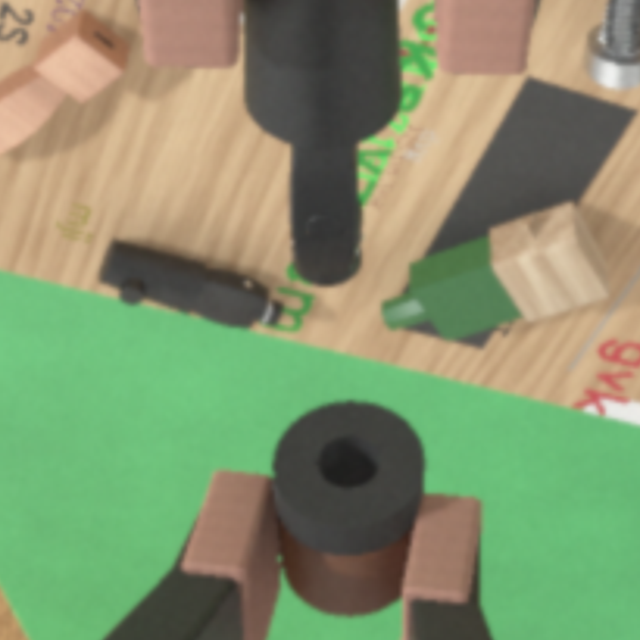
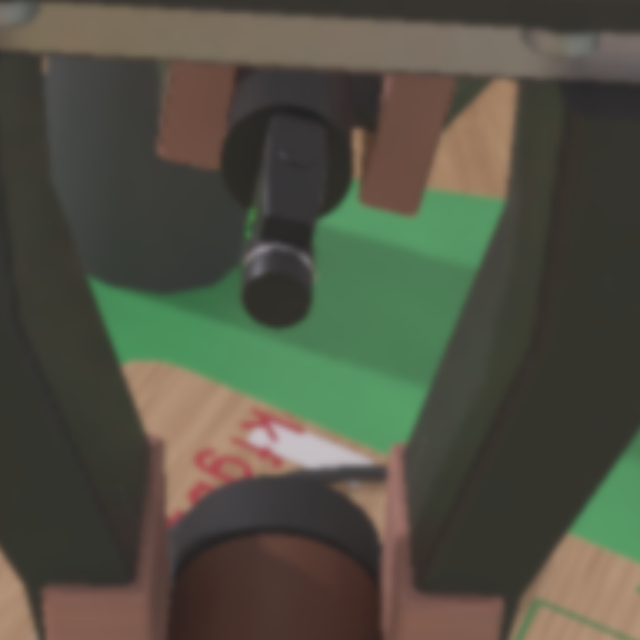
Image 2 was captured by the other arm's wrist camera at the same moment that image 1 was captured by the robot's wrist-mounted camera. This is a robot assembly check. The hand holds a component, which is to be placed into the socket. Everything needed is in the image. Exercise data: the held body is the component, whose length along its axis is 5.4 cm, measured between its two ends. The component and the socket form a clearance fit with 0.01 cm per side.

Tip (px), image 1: x=327, y=261
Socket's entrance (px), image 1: x=349, y=461
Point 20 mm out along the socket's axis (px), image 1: x=345, y=369
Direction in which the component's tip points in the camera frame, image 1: [-0.07, 0.69, 0.72]
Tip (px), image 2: x=276, y=301
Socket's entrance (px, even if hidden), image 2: x=279, y=552
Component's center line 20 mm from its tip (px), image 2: x=285, y=198
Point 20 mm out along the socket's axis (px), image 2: x=285, y=421
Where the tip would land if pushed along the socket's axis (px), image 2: x=262, y=549
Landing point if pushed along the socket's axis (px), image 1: x=336, y=462

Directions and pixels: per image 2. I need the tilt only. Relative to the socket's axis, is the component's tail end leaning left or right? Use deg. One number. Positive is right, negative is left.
+1

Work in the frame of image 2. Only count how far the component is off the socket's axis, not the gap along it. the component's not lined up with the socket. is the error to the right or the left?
to the left

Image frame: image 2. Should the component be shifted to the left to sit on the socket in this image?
No
